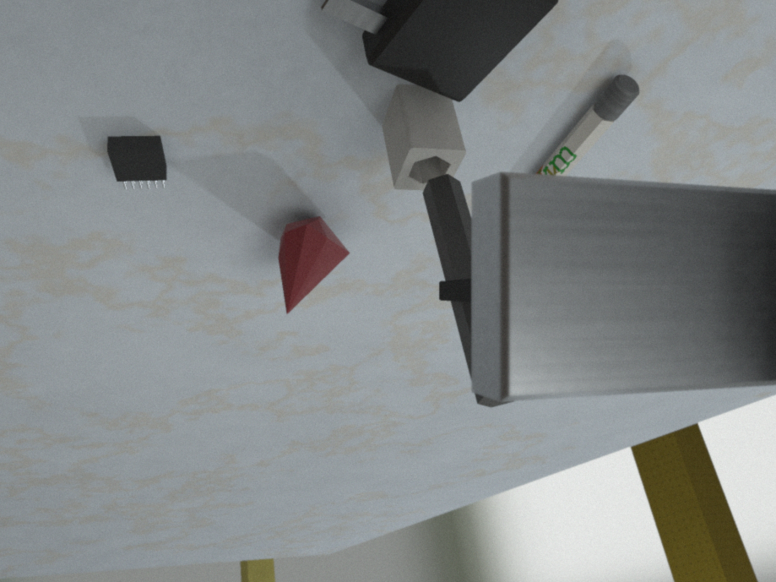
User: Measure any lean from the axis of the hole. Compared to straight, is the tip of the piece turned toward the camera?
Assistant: No
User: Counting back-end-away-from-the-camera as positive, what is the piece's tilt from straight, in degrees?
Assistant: -4 degrees
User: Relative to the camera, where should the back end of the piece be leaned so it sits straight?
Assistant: Away from the camera
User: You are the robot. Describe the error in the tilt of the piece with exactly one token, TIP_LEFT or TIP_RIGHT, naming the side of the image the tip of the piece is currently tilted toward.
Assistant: TIP_LEFT
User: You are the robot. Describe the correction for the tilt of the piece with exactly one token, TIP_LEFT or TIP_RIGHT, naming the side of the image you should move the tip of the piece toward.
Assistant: TIP_RIGHT
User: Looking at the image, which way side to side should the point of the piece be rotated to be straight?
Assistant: Right
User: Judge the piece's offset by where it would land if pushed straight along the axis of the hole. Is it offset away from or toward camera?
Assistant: Toward
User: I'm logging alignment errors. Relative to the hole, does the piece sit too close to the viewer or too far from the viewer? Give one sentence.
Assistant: It sits too close to the viewer.
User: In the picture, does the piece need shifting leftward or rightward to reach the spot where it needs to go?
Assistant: It needs shifting leftward.
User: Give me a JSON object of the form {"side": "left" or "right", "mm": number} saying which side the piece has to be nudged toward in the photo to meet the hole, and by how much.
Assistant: {"side": "left", "mm": 2.5}
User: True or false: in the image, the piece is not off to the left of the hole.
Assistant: True
